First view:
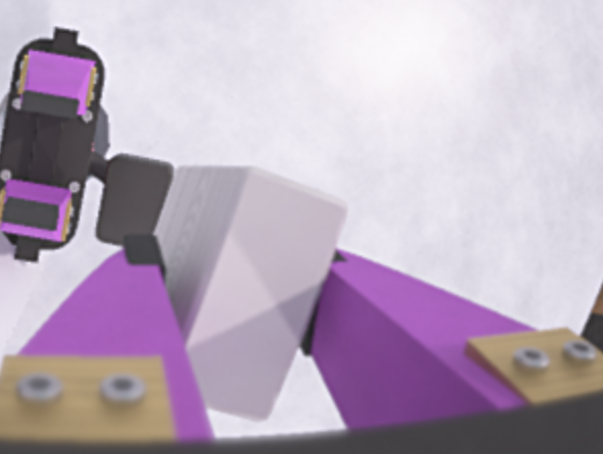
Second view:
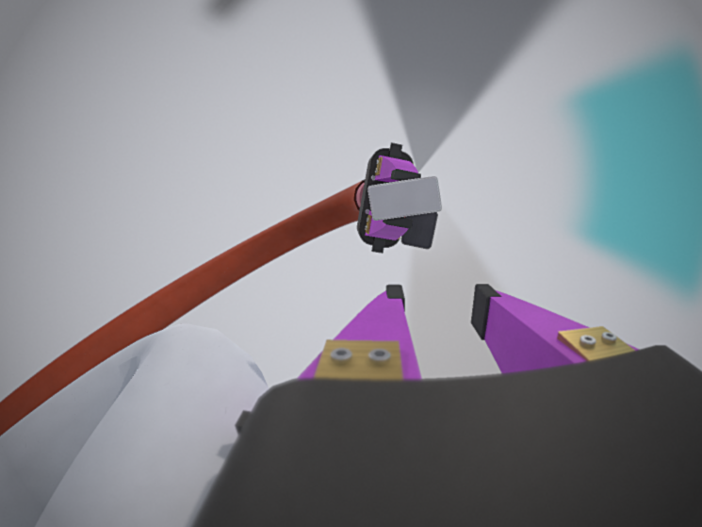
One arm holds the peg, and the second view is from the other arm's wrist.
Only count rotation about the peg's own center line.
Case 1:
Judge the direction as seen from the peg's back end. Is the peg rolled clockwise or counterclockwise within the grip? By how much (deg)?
clockwise, 19°

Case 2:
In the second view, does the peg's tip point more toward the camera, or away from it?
toward

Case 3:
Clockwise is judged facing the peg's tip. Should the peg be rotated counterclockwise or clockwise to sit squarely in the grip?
clockwise
